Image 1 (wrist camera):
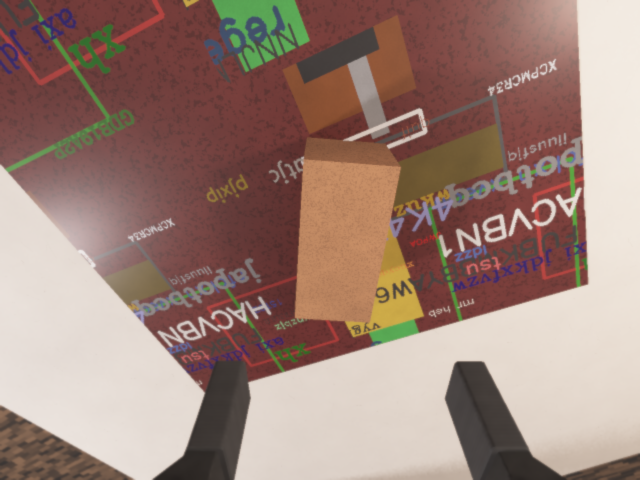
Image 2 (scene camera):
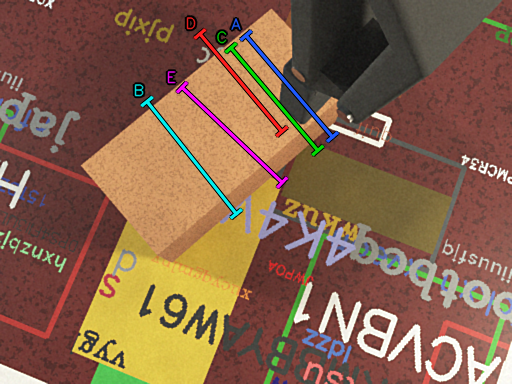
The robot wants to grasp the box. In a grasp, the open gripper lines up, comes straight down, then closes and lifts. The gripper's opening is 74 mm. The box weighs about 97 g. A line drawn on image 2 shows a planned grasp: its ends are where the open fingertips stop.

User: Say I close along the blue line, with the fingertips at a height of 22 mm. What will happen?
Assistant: It's held firmly, and lifts cleanly.

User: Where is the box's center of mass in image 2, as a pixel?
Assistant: (219, 141)
